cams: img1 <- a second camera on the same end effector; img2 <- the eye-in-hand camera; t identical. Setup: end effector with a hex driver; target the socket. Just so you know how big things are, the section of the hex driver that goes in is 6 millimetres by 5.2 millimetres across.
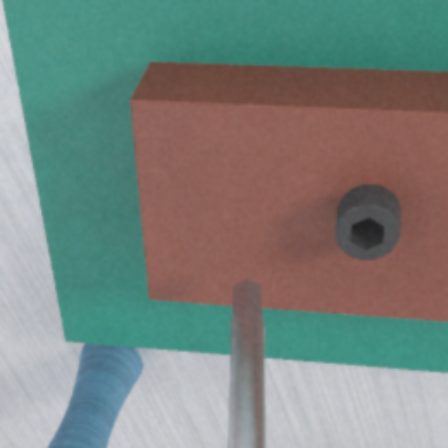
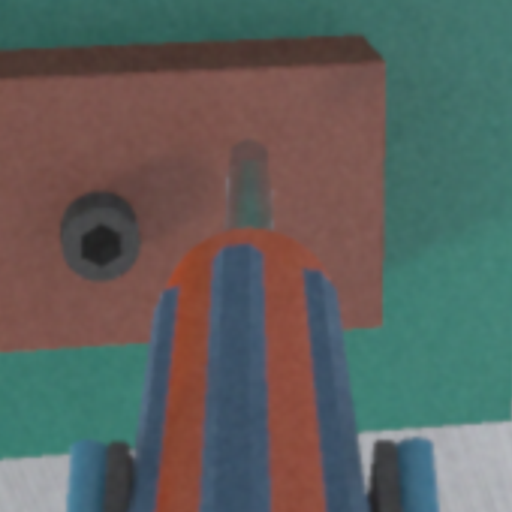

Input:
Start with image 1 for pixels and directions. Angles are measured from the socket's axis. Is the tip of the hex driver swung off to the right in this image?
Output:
No.
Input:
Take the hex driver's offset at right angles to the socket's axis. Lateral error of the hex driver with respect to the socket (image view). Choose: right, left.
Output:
Left
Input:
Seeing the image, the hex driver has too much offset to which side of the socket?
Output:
The left
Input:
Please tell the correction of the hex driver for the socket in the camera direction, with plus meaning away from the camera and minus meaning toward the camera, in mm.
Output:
-14.4 mm
